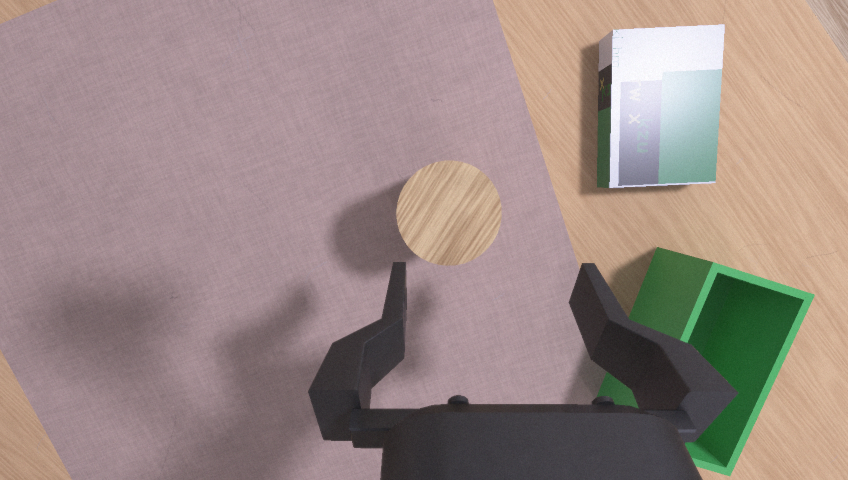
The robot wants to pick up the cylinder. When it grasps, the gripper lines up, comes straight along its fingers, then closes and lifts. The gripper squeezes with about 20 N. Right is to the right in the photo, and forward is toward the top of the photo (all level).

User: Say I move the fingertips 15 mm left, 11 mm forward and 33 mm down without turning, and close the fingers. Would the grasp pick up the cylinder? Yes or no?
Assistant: Yes

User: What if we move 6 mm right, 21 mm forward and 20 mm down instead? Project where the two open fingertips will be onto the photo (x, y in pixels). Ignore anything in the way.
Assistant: (423, 222) and (575, 223)

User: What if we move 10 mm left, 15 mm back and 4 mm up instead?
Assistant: (380, 324) and (550, 325)

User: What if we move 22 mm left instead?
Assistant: (347, 282) and (515, 283)

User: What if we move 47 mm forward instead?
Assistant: (405, 153) and (582, 154)
